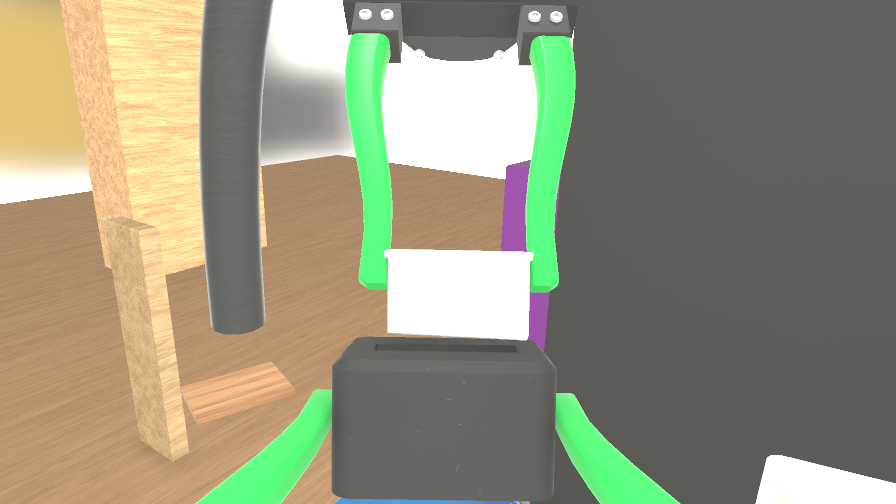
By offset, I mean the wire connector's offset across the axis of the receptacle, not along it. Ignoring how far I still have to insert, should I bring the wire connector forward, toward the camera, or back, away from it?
I should bring it forward.
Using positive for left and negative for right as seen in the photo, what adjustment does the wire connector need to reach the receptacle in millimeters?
+3.3 mm
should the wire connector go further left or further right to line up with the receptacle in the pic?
further left
